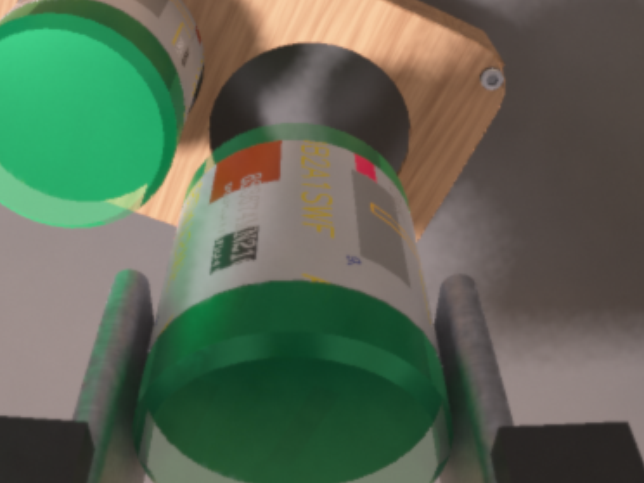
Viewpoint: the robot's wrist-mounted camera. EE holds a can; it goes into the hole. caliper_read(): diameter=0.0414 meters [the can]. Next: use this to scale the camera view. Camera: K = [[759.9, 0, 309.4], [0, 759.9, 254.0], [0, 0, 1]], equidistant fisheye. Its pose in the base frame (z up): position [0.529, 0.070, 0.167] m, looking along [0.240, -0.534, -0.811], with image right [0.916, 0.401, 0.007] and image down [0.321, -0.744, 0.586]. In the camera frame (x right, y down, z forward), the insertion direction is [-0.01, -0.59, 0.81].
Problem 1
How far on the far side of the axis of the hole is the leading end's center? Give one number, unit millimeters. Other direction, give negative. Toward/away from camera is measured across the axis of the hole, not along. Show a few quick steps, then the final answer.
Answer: Leading end at [295, 219], hole at [309, 137]
Gap along the axis ≈ 28.1 mm
Pushed straight in, it lands at [296, 147]
Its miss has a component of 10.1 px to the far side
Scale that way ≈ 4.14 px/mm
Offset = 10.1 / 4.14 = 2.4 mm
=> +2.4

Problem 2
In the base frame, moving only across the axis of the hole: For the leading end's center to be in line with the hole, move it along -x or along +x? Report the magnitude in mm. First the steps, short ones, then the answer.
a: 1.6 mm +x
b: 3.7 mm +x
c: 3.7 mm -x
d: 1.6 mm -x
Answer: Move right ≈ 2.8 mm, along [0.92, 0.40, 0.00]
Move to the far side ≈ -2.4 mm, along [0.40, -0.92, 0.00]
x: 2.8 × 0.92 + -2.4 × 0.4 = 1.6 mm
=> a

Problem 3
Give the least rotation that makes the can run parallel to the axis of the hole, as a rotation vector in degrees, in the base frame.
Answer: [0, 0, 0]

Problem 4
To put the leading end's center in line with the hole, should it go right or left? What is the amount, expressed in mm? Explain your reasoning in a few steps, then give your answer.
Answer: Leading end at [295, 219], hole at [309, 137]
Gap along the axis ≈ 28.1 mm
Pushed straight in, it lands at [296, 147]
Its miss has a component of 13.0 px left
Scale that way ≈ 4.68 px/mm
Offset = 13.0 / 4.68 = 2.8 mm
=> 2.8 mm right

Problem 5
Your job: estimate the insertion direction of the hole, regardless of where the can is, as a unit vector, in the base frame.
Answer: [0.00, 0.00, -1.00]

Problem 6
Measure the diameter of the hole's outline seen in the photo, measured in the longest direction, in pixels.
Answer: 202

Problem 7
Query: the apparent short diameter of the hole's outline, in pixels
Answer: 179

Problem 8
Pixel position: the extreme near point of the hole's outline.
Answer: [310, 42]
